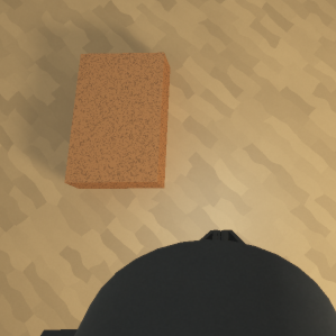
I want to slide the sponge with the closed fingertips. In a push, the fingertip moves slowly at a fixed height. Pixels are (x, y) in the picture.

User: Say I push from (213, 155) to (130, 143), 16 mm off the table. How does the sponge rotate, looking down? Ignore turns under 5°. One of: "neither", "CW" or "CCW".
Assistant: CW
